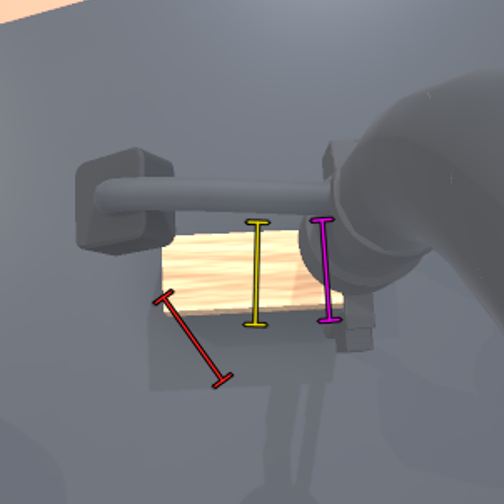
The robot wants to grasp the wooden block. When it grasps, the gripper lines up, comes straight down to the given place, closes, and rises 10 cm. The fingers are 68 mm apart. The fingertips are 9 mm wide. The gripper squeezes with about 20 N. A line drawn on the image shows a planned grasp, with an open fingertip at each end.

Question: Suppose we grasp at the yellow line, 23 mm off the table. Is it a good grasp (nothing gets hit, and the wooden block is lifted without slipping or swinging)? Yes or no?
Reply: Yes
